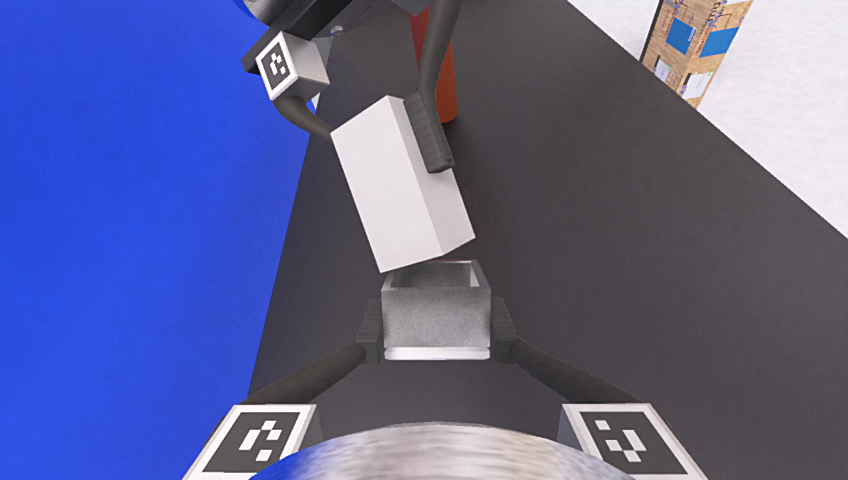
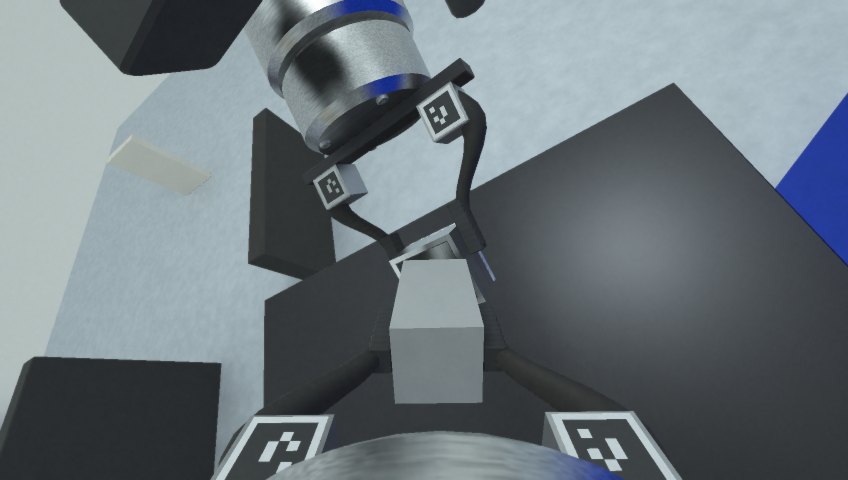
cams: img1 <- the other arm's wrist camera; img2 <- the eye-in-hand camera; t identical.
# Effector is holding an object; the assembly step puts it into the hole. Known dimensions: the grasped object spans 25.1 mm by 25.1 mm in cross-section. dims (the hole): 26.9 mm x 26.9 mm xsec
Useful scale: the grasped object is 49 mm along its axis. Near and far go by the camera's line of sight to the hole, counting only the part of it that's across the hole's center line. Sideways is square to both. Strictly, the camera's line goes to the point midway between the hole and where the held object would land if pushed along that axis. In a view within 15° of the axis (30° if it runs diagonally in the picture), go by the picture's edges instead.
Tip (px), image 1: (429, 254)
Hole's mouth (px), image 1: (435, 272)
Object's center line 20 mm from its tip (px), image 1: (410, 199)
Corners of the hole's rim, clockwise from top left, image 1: (400, 262), (470, 261), (480, 285), (391, 287)
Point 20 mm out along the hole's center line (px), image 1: (434, 215)
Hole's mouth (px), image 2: (435, 280)
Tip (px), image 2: (435, 287)
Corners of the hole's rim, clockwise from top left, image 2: (396, 264), (446, 242), (476, 297), (425, 315)
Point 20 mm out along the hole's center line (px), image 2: (417, 303)
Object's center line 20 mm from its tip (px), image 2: (436, 313)
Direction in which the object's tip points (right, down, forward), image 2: [0.02, -0.32, 0.95]
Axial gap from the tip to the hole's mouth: 6.2 mm
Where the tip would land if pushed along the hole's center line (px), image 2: (440, 281)
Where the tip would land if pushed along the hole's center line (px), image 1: (429, 271)

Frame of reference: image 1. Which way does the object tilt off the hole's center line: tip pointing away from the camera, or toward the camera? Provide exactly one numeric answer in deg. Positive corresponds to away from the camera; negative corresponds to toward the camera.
-10

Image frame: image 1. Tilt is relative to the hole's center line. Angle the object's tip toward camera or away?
away

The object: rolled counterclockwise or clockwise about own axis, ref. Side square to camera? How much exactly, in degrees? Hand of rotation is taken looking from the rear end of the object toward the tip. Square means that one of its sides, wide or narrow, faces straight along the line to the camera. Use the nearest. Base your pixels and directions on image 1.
Clockwise, 33 deg

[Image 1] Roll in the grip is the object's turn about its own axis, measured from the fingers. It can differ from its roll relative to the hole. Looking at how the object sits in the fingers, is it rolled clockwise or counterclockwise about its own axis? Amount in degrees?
0 deg

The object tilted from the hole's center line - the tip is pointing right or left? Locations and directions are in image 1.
Right

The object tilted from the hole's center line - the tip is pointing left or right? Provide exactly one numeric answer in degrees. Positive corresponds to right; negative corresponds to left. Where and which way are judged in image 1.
18

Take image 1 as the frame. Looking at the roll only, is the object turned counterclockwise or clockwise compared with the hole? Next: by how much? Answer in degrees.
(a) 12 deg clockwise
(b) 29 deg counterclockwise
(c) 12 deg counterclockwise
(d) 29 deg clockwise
d

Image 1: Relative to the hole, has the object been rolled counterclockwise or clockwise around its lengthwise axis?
Clockwise

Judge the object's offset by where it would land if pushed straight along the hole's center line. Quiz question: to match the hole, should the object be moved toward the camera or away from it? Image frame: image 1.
Toward it

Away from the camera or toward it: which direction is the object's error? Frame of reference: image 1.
Away from the camera.

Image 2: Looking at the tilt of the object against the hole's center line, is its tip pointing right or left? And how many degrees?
Left, 16 deg
